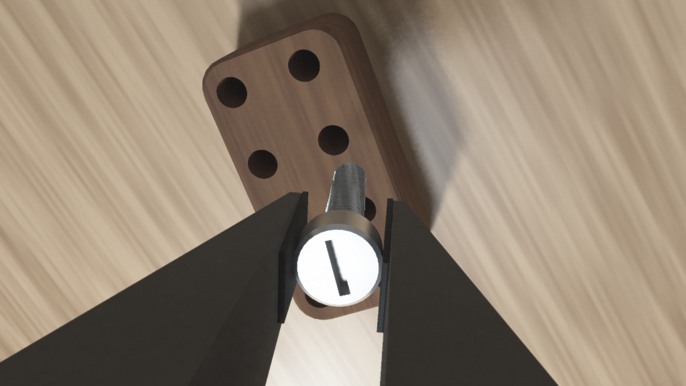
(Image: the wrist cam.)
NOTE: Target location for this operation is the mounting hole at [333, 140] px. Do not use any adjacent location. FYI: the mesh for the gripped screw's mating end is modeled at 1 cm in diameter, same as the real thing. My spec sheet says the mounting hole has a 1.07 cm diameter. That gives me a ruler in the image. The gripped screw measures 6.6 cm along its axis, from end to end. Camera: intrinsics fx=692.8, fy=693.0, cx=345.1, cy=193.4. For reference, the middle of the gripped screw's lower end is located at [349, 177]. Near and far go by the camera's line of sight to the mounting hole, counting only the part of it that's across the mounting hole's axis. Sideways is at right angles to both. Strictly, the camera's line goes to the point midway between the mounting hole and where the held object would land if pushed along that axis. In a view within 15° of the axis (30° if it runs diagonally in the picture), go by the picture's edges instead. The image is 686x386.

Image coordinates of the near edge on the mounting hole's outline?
[339, 126]
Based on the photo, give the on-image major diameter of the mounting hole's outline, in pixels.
31 px
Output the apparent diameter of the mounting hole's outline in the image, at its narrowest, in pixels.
30 px
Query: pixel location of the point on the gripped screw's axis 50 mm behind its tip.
[341, 238]
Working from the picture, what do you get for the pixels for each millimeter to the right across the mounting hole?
3.0
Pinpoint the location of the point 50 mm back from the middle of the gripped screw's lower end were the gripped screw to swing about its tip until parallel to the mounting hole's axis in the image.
[322, 246]
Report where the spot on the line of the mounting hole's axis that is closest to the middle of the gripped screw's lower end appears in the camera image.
[319, 166]
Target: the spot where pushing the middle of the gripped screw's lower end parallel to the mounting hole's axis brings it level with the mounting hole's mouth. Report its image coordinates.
[360, 150]
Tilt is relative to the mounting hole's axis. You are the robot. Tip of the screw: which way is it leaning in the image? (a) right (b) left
b
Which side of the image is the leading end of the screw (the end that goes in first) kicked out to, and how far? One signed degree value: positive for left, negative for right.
4°
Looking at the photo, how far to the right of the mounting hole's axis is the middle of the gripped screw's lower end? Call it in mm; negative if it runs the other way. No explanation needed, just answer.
9.8
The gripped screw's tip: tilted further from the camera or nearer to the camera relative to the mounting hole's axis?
Further
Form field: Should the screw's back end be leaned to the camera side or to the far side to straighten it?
The back end should be leaned 4° to the far side.
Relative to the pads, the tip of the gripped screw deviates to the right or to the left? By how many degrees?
Left, 2 degrees
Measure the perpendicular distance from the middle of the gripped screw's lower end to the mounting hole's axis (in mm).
9.8 mm
